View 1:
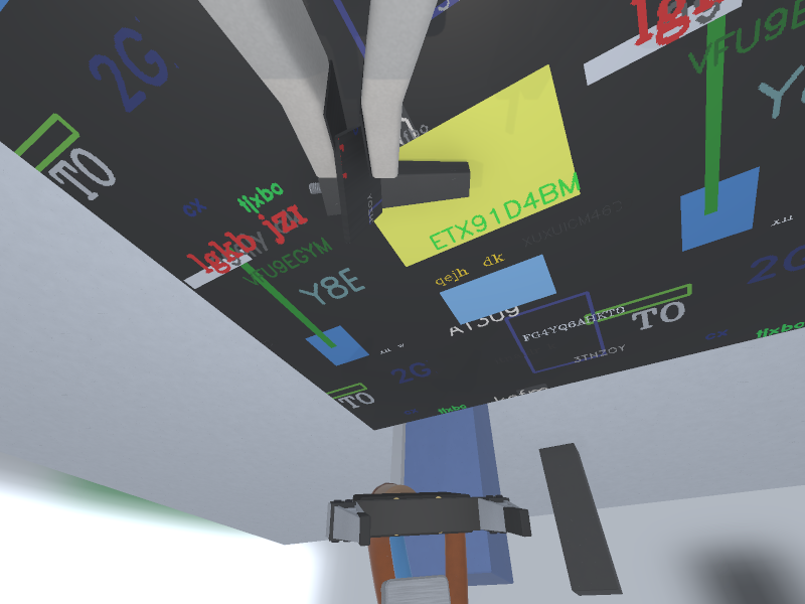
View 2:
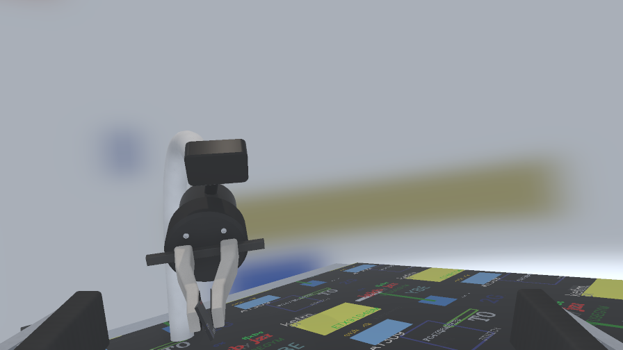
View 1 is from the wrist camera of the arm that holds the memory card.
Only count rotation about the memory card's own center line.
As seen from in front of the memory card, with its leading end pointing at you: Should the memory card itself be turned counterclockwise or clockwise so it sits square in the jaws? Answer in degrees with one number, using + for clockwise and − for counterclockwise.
21
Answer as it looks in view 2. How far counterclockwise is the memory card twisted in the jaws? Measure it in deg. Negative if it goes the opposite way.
21
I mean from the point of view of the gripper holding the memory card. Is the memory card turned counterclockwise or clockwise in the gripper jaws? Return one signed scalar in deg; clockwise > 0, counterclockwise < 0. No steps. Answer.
21
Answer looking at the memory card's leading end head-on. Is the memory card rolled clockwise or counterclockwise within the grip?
Counterclockwise
